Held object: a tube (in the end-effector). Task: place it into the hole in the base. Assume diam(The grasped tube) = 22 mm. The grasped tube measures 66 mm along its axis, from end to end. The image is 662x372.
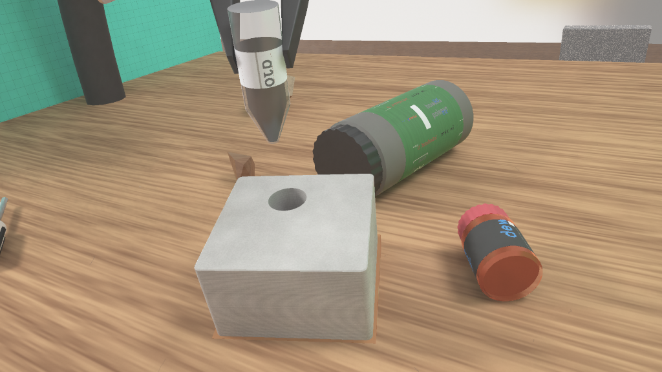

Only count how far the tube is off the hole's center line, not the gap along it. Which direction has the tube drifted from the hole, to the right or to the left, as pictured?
It has drifted to the left.
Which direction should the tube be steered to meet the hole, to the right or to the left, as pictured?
It should be steered to the right.
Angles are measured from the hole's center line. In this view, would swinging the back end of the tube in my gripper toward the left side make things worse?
No
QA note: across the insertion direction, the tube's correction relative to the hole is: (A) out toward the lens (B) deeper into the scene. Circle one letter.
B
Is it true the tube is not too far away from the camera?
Yes
